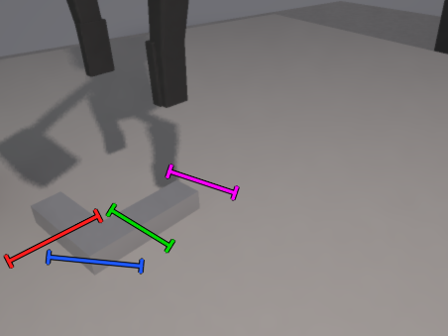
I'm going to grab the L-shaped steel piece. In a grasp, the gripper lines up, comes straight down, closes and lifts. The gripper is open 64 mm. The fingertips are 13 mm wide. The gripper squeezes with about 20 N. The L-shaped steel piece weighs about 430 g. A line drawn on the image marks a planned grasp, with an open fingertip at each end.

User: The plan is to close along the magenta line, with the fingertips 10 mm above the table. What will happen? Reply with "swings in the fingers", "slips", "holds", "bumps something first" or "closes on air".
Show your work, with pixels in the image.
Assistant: Open fingertips: [169, 171] and [234, 193]
Way in: clear.
Between the pads: nothing. They close 7 mm to the side of it.
Answer: closes on air
